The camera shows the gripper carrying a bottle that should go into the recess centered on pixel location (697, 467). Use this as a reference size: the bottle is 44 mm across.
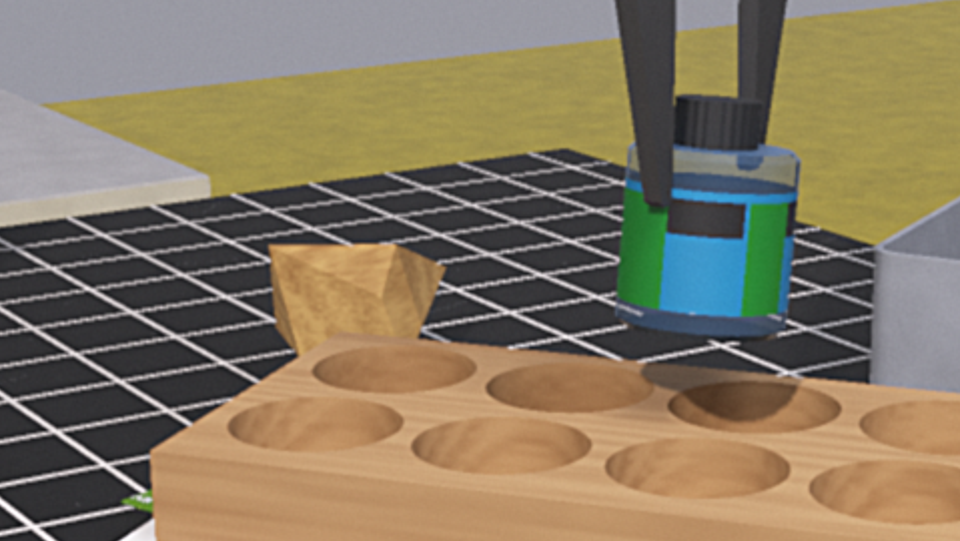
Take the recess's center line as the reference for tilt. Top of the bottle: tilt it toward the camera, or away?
Toward
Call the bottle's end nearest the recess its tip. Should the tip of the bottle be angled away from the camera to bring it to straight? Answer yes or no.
yes
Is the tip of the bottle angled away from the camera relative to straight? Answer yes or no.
no
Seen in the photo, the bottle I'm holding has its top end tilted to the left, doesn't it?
No
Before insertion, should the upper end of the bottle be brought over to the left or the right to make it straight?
left
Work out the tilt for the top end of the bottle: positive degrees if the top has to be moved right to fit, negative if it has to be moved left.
-4.0°
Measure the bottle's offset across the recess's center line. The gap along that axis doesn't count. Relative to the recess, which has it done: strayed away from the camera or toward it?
away
